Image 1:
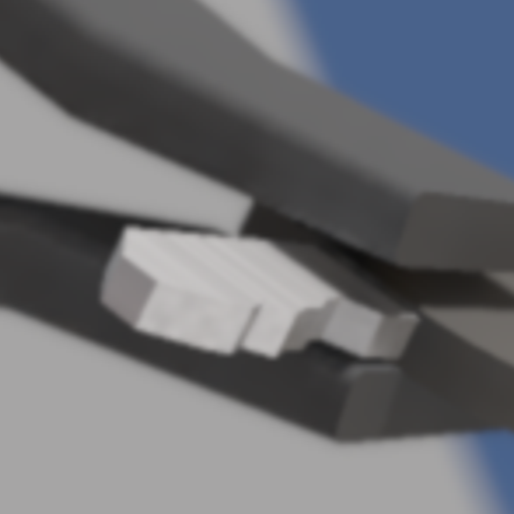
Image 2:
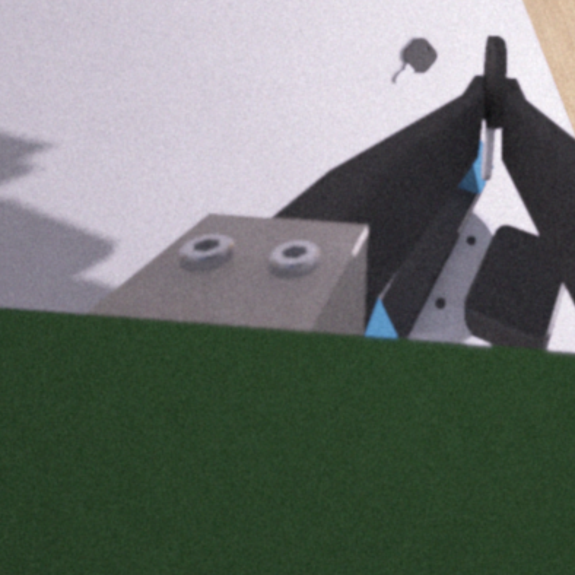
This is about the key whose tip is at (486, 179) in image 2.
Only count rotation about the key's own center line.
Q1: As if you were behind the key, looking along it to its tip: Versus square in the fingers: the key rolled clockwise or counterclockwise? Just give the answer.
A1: Counterclockwise
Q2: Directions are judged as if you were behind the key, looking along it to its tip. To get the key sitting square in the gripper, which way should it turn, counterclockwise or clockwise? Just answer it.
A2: Clockwise
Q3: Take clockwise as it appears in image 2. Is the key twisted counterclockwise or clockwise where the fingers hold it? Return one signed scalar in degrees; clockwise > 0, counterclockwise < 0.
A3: -9.0
